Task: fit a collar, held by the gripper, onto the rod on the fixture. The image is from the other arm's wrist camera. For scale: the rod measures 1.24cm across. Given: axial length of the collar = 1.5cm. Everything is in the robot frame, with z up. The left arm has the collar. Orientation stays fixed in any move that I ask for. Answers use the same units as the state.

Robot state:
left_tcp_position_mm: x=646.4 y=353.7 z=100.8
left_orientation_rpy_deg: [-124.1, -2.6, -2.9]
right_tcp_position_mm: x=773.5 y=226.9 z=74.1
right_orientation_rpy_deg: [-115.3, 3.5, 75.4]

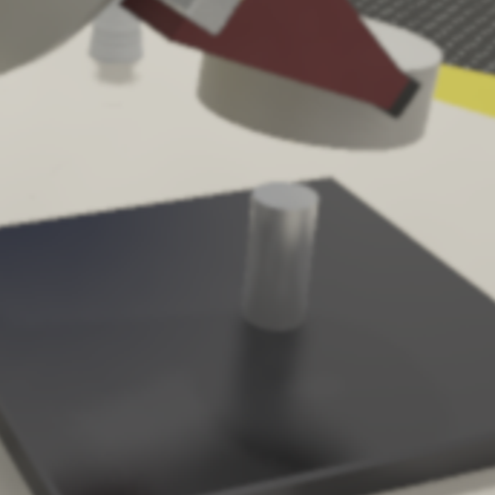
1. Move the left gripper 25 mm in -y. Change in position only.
x=0.0 y=-25.0 z=0.0
